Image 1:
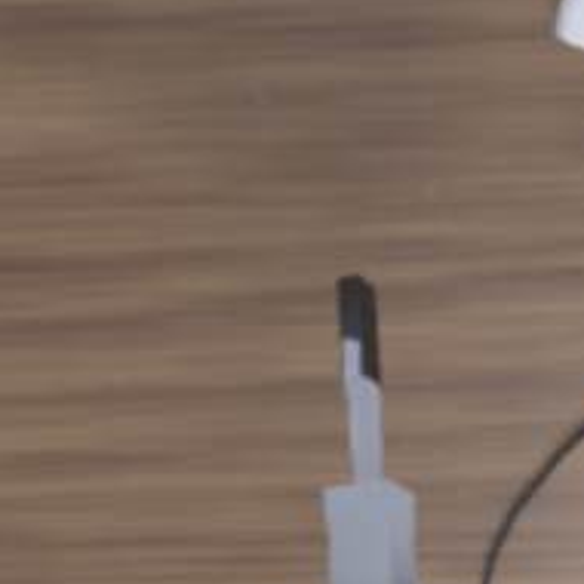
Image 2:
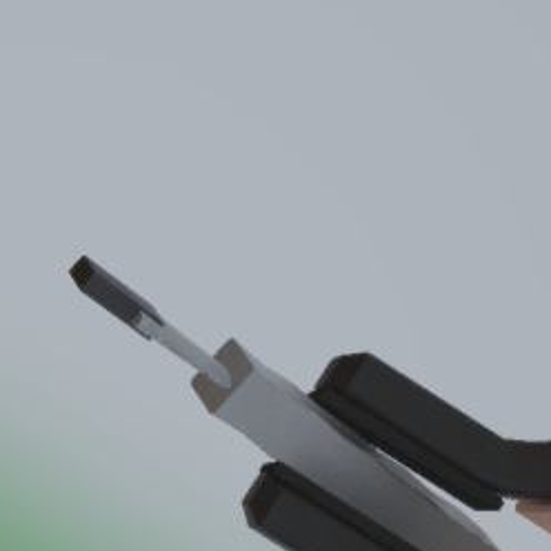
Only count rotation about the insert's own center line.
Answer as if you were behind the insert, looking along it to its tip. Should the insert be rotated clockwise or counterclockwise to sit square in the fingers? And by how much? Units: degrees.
Clockwise, 19 degrees
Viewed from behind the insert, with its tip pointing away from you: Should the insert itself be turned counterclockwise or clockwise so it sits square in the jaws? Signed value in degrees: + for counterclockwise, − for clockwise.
-19
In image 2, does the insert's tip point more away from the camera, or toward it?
Toward
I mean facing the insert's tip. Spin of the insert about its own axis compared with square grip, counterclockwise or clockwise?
Clockwise
